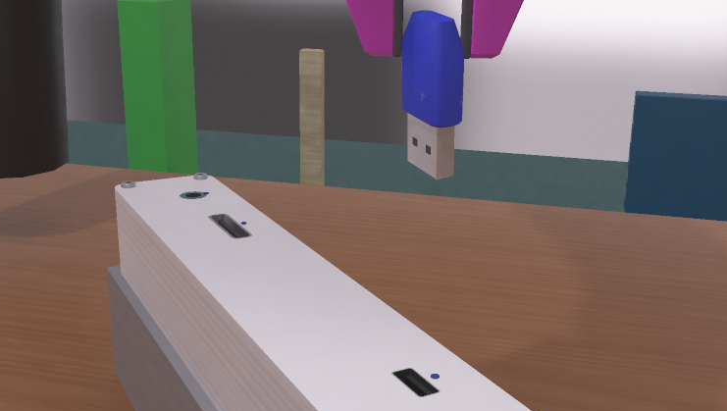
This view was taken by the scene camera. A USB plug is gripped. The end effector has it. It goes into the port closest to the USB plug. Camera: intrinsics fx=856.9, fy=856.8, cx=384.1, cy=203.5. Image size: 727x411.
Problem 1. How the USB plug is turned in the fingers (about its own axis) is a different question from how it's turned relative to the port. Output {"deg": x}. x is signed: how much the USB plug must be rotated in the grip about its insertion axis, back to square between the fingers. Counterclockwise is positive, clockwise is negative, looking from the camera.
{"deg": -31}
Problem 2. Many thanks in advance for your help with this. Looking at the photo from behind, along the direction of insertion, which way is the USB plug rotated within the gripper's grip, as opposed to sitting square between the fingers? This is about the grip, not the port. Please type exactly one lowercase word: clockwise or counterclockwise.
counterclockwise
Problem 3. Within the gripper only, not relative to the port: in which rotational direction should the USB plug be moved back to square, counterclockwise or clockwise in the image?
Clockwise
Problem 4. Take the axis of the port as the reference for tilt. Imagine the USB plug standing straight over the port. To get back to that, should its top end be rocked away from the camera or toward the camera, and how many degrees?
Away from the camera, 9 degrees.
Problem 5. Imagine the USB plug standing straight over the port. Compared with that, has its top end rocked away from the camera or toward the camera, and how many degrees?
Toward the camera, 9 degrees.
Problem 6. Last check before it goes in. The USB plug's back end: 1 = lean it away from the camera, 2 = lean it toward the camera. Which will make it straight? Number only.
1
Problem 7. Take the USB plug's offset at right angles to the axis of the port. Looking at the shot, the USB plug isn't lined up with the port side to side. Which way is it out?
Right
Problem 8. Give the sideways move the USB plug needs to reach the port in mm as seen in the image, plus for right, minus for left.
-1.6 mm
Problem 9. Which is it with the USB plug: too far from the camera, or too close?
Too far from the camera, 1.3 mm.
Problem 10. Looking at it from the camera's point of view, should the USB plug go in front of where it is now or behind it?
front
